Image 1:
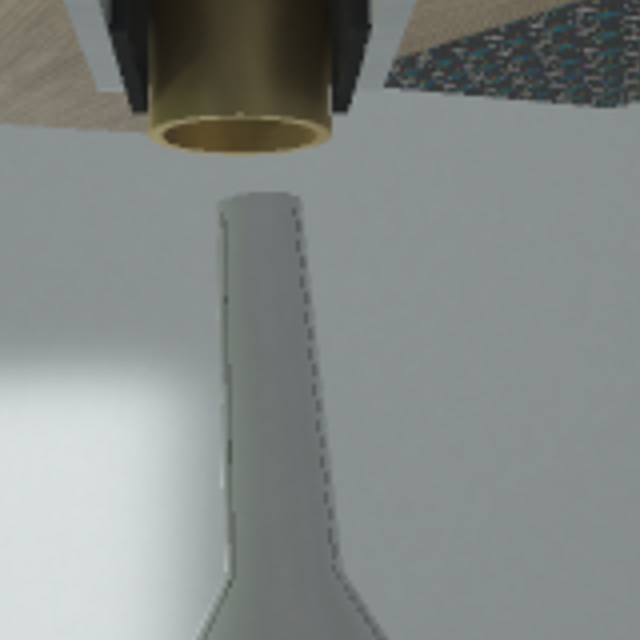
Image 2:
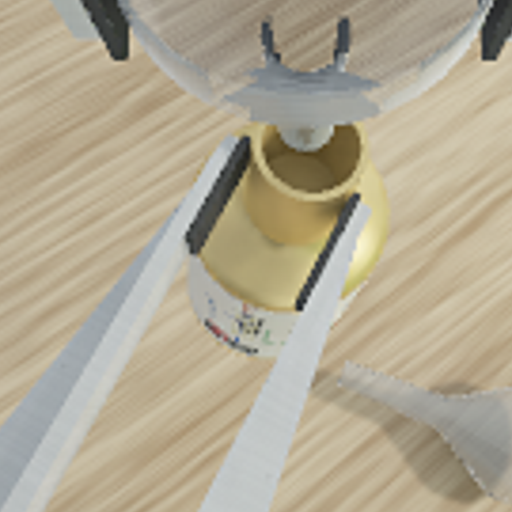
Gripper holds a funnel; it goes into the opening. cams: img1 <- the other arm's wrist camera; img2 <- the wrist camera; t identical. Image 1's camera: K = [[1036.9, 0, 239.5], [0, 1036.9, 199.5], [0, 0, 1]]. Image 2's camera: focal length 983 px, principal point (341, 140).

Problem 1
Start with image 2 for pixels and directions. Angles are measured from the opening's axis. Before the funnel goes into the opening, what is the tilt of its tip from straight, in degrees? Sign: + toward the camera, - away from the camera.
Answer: -7°
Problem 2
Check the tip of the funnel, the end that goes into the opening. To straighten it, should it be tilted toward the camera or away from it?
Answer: Toward the camera
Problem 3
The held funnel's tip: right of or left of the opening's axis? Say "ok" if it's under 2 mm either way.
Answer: Left
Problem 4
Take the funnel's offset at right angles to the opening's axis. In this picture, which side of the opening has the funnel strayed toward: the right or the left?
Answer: It has strayed toward the left.
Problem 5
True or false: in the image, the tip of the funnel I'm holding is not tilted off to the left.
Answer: True
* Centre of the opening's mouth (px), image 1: (240, 136)
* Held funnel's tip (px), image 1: (258, 204)
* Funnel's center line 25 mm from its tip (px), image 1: (271, 394)
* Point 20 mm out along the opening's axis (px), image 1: (240, 285)
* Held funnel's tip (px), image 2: (305, 123)
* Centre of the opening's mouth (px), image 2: (311, 145)
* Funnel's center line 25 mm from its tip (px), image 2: (305, 80)
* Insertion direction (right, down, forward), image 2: [-0.15, 0.37, 0.92]
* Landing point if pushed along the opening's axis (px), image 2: (300, 140)
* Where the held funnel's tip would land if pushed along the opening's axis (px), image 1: (258, 136)
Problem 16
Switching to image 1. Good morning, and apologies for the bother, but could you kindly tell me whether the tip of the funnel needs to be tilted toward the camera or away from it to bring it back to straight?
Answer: Toward
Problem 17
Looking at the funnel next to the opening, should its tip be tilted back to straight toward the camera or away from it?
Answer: Its tip should be tilted back toward the camera.
